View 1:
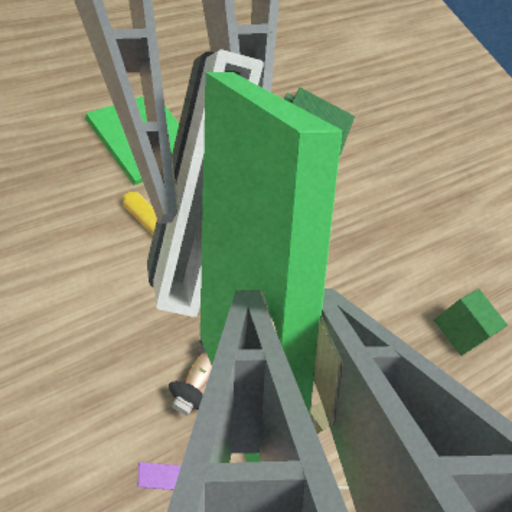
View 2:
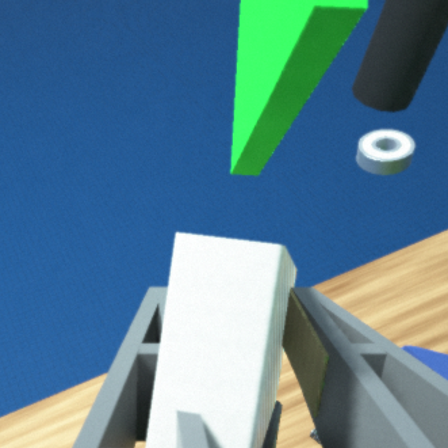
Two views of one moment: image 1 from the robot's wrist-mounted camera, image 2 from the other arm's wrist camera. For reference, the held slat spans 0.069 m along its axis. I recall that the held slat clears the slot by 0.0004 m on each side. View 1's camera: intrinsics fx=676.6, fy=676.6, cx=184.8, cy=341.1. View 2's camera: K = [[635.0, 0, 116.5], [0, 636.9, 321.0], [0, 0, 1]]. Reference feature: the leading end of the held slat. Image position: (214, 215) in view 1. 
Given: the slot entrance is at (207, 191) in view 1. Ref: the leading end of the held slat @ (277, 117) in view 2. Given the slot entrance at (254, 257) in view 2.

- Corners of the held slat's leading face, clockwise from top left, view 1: (205, 71), (232, 71), (222, 333), (199, 335)
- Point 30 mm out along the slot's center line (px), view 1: (221, 208)
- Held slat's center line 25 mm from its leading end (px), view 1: (236, 250)
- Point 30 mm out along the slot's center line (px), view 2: (283, 70)
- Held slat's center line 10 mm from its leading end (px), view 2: (281, 58)
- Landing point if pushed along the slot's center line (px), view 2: (256, 258)
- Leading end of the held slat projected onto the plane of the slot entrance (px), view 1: (204, 201)
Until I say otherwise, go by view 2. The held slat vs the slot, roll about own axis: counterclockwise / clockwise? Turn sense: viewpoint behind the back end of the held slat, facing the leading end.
Counterclockwise
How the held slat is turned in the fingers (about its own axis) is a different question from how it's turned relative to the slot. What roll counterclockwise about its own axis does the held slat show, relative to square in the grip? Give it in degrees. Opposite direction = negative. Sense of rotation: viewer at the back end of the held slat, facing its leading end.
-1
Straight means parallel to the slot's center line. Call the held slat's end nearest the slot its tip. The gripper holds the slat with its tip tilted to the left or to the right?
The tip is tilted to the right.
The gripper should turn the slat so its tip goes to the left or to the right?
So the tip goes to the left.
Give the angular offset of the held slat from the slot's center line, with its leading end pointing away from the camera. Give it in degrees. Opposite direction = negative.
-7
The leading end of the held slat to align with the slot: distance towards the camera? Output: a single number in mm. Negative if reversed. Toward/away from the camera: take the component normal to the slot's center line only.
2.8
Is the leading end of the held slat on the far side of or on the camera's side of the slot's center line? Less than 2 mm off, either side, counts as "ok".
Far side
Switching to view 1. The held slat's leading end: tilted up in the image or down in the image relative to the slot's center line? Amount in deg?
8° up
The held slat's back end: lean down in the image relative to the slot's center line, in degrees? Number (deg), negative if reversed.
8
